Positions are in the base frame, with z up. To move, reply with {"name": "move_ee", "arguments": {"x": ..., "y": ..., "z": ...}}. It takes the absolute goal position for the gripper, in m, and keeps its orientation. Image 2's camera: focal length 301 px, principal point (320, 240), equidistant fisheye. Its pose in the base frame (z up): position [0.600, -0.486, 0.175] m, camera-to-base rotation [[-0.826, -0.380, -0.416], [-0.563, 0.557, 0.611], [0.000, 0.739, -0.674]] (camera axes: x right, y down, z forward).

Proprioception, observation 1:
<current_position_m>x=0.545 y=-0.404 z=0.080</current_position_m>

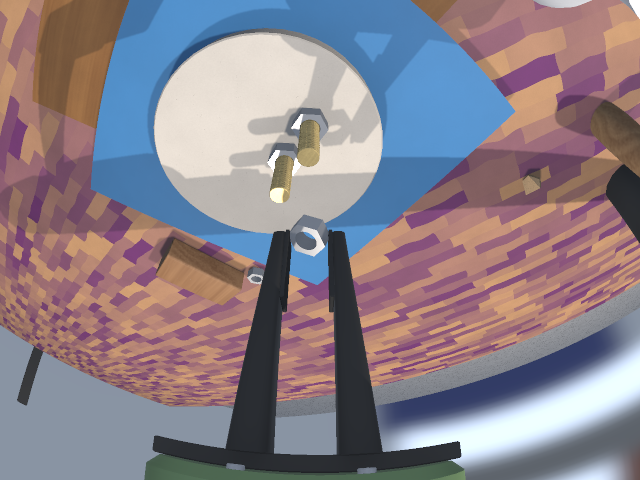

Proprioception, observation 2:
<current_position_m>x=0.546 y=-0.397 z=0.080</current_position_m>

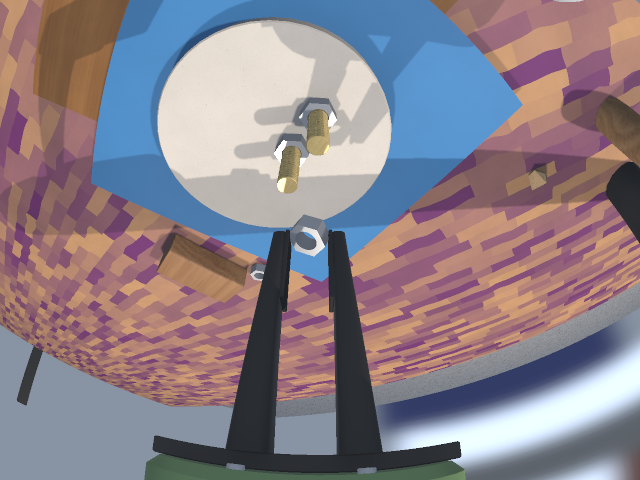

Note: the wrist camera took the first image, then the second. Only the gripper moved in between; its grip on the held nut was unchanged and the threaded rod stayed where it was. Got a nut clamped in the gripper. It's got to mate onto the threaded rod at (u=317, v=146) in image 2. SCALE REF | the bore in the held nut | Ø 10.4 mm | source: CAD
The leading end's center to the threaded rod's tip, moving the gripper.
{"name": "move_ee", "arguments": {"x": 0.566, "y": -0.431, "z": 0.070}}

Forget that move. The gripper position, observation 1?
x=0.545 y=-0.404 z=0.080
